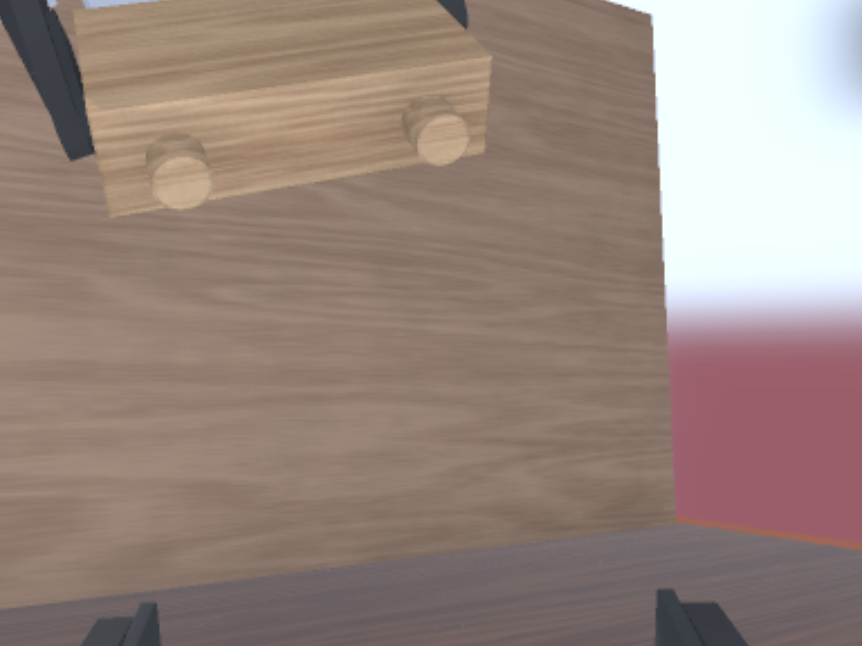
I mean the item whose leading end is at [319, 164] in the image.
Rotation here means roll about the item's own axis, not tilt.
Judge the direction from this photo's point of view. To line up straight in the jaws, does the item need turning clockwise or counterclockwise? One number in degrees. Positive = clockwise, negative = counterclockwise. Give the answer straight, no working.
-10

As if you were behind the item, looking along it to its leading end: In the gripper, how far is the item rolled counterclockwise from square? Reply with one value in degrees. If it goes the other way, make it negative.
10
